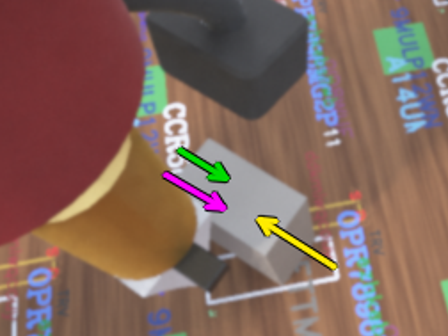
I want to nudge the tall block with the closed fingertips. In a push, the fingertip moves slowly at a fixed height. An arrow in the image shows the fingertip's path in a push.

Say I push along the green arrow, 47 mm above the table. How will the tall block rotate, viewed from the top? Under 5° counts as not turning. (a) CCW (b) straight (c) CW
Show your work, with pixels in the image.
The push goes from [180, 150] to [226, 178].
In the image, it goes mostly right.
The center of mass is at [248, 218]. Projected to the push's height, it's at [242, 207].
The push's line passes above the center of mass.
Pushing right, above the center of mass, turns it clockwise.
Answer: c
